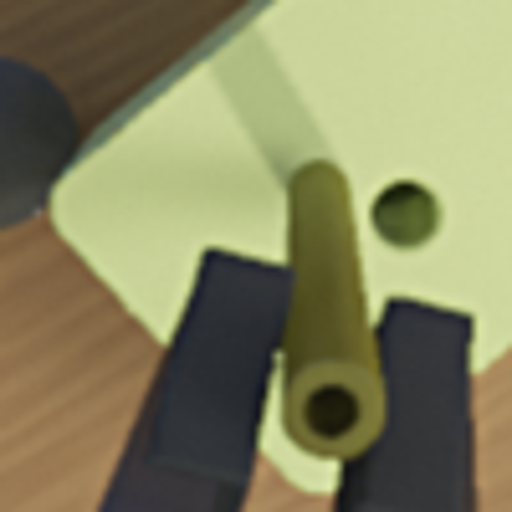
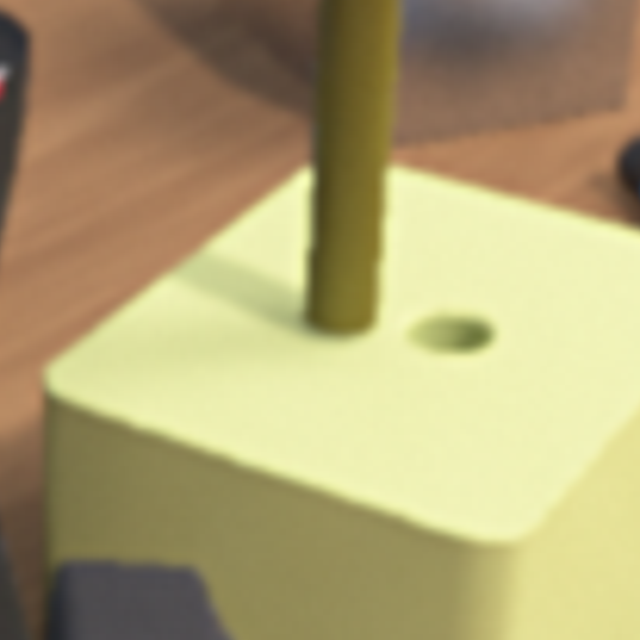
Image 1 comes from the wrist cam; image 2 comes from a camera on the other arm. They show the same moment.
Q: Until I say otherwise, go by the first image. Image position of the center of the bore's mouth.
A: (404, 214)
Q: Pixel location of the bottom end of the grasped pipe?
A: (319, 190)
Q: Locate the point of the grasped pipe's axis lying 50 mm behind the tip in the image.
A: (325, 291)
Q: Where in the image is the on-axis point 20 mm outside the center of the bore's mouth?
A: (414, 250)
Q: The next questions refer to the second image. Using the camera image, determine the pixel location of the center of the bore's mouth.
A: (447, 329)
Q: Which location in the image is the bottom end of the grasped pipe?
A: (341, 318)
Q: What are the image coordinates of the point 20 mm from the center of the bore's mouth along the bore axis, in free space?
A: (463, 146)
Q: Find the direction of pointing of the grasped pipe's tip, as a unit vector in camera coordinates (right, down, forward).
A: [0.00, 0.88, 0.48]
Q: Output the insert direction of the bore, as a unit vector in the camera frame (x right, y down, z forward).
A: [0.00, 0.88, 0.48]
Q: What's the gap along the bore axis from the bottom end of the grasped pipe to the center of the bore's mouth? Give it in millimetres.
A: 1 mm
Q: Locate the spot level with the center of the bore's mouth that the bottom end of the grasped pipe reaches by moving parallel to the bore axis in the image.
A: (340, 328)
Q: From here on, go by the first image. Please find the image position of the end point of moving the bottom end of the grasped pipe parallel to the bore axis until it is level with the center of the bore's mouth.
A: (319, 189)
